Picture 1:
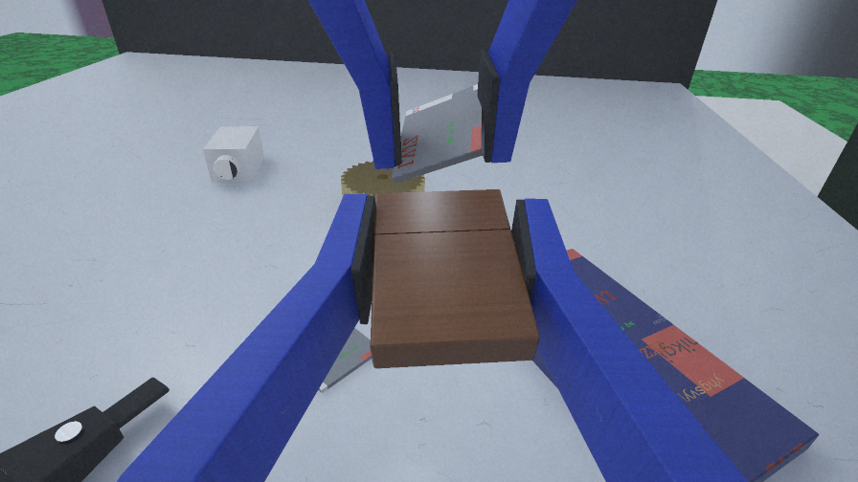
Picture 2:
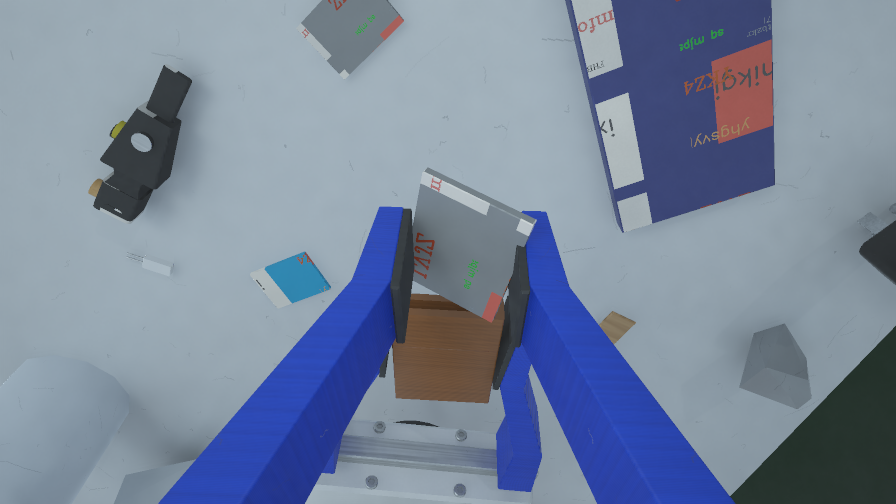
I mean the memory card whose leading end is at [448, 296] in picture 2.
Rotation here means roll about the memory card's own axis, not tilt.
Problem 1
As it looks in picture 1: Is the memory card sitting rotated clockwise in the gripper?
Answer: no
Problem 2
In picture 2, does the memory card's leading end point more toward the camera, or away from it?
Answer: away
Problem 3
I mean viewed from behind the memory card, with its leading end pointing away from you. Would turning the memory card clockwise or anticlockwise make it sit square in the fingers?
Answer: anticlockwise
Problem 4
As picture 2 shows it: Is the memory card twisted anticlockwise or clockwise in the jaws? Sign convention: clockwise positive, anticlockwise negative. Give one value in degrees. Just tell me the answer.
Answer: 25
